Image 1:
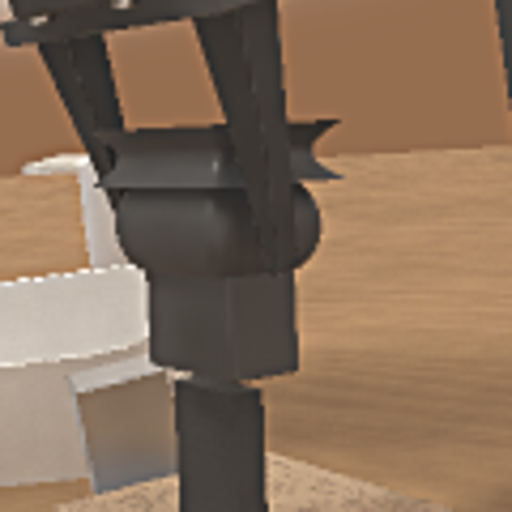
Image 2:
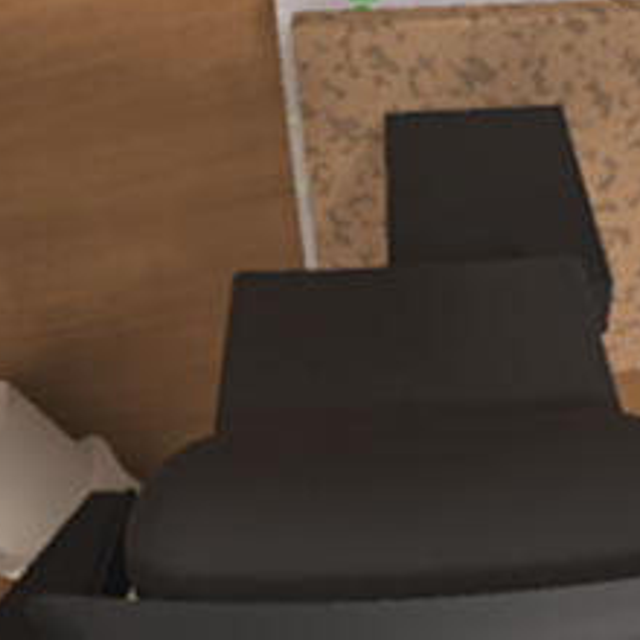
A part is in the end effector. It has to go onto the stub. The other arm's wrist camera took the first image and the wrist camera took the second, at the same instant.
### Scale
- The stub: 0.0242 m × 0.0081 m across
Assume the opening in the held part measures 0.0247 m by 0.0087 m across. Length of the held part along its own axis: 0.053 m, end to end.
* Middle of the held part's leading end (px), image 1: [222, 367]
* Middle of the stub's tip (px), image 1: [216, 384]
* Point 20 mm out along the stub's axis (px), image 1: [212, 298]
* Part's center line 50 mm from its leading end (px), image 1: [211, 140]
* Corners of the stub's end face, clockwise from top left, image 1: [173, 379], [201, 374], [262, 389], [233, 395]
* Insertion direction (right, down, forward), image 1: [0.04, 1.00, 0.08]
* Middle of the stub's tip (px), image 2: [501, 316]
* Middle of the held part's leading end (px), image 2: [409, 328]
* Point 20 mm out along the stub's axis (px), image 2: [523, 459]
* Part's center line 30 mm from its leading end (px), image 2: [429, 583]
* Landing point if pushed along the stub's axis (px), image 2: [407, 288]
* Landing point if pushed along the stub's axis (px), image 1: [224, 394]
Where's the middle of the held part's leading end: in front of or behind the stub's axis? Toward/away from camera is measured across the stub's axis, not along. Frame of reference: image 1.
In front
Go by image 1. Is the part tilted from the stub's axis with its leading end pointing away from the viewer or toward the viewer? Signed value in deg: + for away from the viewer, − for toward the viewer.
-0.9
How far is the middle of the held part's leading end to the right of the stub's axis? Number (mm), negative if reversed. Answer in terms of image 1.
1.5
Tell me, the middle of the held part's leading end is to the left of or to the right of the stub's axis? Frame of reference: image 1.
Right
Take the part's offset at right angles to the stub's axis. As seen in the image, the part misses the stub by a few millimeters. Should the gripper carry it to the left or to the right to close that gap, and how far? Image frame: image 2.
To the right, 9.6 mm
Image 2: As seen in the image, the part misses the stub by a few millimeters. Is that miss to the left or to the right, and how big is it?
To the left, 9.6 mm
